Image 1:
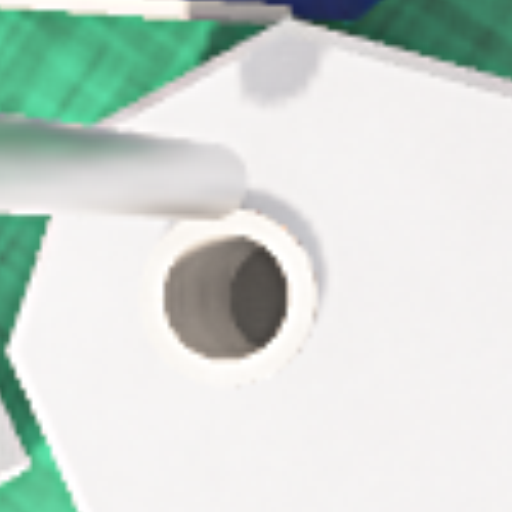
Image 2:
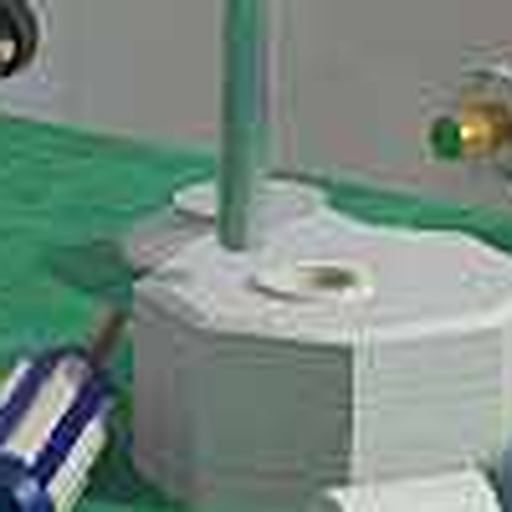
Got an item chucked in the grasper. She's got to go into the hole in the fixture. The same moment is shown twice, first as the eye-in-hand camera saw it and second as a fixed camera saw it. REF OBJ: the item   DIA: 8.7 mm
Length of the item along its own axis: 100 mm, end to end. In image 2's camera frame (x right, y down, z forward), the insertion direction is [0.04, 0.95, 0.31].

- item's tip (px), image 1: (210, 182)
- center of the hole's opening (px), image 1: (225, 297)
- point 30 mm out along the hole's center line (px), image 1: (146, 295)
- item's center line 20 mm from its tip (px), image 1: (135, 175)
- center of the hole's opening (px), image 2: (315, 278)
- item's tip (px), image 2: (242, 243)
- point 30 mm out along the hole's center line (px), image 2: (317, 110)
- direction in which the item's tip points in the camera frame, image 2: [0.04, 0.91, 0.42]
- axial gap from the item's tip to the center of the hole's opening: 6 mm
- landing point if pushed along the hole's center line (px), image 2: (241, 277)
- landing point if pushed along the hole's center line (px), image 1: (225, 185)

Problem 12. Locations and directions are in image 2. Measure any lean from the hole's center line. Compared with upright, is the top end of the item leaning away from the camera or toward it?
toward

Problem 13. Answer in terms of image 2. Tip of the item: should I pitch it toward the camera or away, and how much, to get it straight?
Toward, 7°

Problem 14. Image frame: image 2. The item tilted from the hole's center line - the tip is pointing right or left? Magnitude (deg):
left, 1°

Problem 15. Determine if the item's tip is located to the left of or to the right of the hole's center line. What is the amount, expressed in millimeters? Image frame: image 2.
left, 13 mm

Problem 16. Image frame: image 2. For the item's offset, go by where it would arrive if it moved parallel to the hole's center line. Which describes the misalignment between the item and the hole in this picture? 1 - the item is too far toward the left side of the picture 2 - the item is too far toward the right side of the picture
1

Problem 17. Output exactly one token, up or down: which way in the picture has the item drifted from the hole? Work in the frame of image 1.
up

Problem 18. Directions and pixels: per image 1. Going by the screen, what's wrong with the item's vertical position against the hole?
It's high
